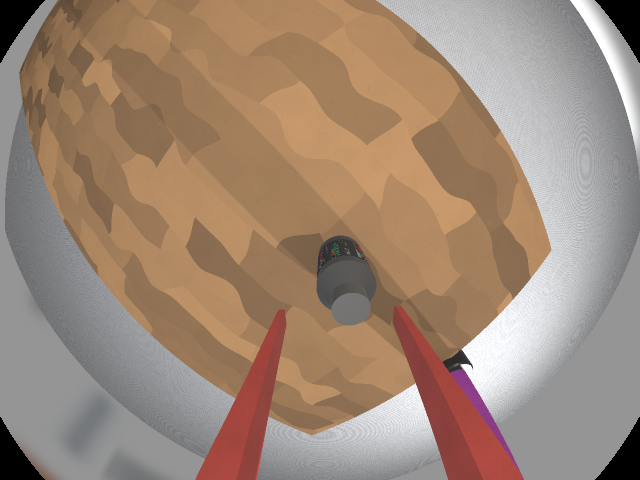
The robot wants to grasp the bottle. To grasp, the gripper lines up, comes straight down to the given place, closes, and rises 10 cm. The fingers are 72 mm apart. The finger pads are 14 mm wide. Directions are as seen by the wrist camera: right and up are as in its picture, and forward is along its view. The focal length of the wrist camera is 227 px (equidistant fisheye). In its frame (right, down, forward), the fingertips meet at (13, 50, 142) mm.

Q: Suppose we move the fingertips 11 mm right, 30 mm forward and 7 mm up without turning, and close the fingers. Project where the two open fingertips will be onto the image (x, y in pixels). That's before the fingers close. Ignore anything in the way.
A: (304, 295) and (395, 292)

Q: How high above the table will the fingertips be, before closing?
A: 88 mm

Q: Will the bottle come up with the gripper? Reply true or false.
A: true
